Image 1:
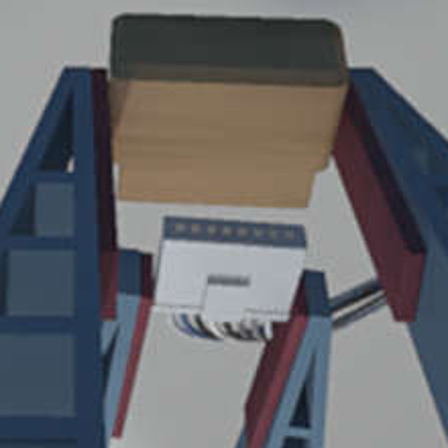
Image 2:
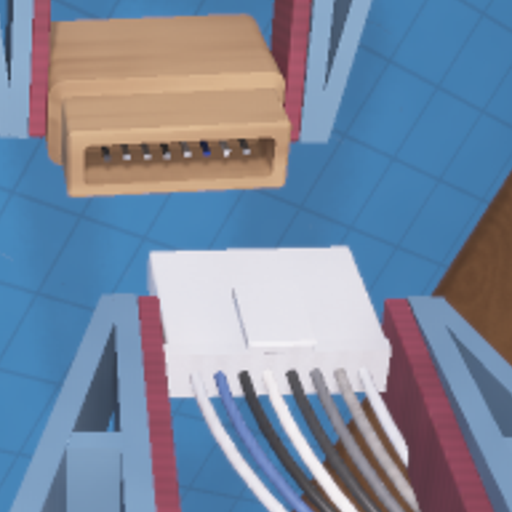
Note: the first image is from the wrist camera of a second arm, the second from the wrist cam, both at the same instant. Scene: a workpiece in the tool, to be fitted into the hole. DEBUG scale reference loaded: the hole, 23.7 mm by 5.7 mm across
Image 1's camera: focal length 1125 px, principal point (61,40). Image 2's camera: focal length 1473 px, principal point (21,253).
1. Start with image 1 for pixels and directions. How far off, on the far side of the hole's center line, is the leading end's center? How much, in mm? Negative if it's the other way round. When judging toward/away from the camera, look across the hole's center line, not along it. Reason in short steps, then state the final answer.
Image 1: leading end at (235,231), hole at (211,181)
Image 2: leading end at (247,266), hole at (179,161)
Let g be the gap along the axis, d the offset away from image 1's camera, and s the offset to the right in image 1
s ≈ 4.6 mm
In image 1 it looks 7.4 mm out along the axis: 0.62 g - 0.78 d + 0.02 s = 7.4
In image 2 it looks 13.9 mm out along the axis: 0.54 g + 0.83 d + 0.15 s = 13.9
Solving: g = 17.5 mm, d = 4.5 mm
=> 4.5
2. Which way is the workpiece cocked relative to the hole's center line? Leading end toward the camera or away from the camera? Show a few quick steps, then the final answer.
Leading end at (235,231)
20 mm back along its center line: (219,302)
If it were straight, that would be at (224,299)
The difference has a component of 3.2 px toward the camera
At about 4.97 px/mm, that's 3.2 / 4.97 = 0.6 mm
Its rear end leans asin(0.6 / 20) = 2° that way, so its leading end points away from the camera
=> away
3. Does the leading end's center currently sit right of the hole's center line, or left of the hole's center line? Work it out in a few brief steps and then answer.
Leading end at (235,231), hole at (211,181)
Gap along the axis ≈ 17.5 mm
Pushed straight in, it lands at (245,162)
Its miss has a component of 31.3 px right
Scale that way ≈ 6.83 px/mm
Offset = 31.3 / 6.83 = 4.6 mm
=> right
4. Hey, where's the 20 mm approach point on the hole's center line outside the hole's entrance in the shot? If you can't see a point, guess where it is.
(202,259)
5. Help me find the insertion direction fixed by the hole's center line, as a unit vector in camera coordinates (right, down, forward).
[-0.02, -0.71, -0.70]
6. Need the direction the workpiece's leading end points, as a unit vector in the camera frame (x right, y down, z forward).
[0.03, -0.73, -0.69]
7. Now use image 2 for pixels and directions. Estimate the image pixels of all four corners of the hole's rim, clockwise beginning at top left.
(84,145), (276,137), (272,176), (83,185)
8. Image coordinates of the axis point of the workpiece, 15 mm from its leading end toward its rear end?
(270,344)
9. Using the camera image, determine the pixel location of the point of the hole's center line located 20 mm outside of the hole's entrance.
(209,253)
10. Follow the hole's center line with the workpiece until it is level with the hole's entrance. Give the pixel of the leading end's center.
(218,185)
